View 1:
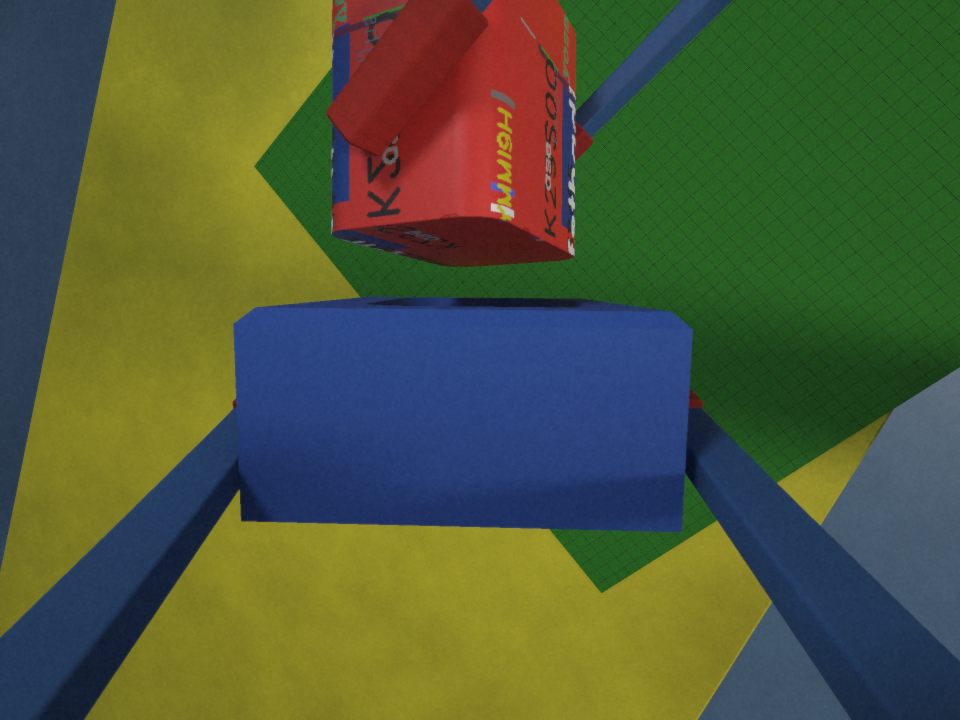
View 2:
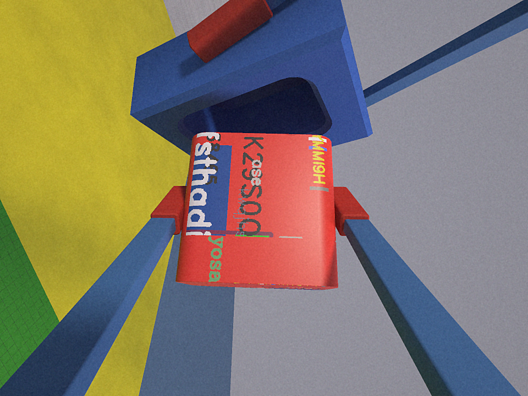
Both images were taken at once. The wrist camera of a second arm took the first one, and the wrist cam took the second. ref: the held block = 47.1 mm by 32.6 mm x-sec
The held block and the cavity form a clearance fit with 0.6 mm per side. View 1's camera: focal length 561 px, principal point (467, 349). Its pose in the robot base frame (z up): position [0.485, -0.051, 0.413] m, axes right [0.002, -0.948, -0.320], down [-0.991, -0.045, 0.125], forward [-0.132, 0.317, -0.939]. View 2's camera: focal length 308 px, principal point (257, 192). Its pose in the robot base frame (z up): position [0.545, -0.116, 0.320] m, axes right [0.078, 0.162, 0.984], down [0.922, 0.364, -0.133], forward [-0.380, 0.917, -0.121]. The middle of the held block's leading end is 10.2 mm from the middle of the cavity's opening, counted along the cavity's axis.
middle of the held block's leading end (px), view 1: (465, 248)
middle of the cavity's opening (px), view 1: (482, 301)
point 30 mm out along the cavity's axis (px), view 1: (484, 141)
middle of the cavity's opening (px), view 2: (256, 127)
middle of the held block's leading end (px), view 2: (261, 155)
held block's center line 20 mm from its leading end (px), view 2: (259, 207)
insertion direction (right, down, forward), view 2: [-0.06, -0.92, 0.38]
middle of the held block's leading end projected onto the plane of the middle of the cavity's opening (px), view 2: (259, 132)
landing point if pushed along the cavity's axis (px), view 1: (464, 301)
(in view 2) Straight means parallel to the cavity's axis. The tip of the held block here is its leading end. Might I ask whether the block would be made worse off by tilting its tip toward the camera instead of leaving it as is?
Yes
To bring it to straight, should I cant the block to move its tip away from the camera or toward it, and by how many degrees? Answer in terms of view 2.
Tip away from the camera, 3°
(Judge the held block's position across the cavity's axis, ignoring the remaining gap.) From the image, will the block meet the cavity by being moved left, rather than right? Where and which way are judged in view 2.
Yes
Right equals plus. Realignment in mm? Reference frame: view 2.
-1.2 mm
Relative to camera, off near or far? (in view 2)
Far
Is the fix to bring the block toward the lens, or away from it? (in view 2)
Toward the lens, 3.2 mm.
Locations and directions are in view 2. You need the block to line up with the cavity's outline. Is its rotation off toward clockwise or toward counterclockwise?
It's off toward clockwise.
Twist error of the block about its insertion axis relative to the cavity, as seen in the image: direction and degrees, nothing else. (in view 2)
clockwise 25°
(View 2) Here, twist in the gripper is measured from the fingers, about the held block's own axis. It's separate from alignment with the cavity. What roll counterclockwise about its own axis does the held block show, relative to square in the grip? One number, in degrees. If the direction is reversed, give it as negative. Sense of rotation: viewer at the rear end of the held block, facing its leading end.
1
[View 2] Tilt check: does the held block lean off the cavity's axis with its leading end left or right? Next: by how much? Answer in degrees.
6° right
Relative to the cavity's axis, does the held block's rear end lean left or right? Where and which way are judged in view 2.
left
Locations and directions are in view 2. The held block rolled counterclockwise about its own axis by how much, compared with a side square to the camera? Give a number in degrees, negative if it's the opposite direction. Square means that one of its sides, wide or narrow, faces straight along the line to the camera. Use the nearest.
1
